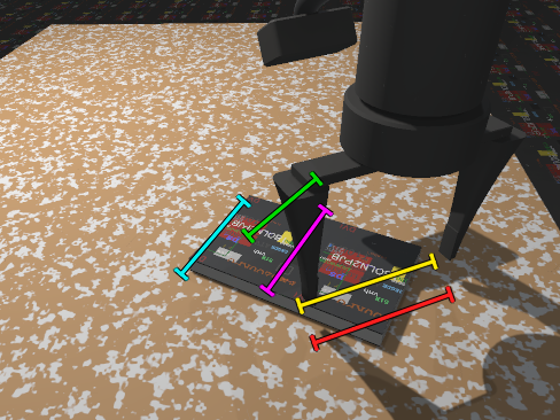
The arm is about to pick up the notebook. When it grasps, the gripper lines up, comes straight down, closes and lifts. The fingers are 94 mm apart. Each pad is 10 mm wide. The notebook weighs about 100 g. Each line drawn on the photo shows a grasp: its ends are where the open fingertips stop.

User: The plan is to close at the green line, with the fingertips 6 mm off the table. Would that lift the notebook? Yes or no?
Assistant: No
